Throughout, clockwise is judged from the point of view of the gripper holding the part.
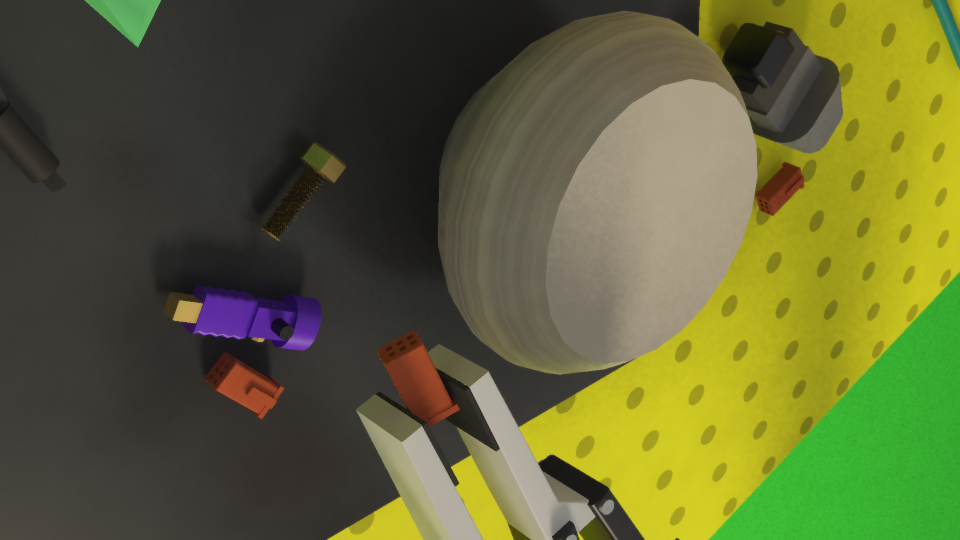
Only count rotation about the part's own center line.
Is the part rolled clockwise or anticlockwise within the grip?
anticlockwise
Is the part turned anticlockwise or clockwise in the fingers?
anticlockwise
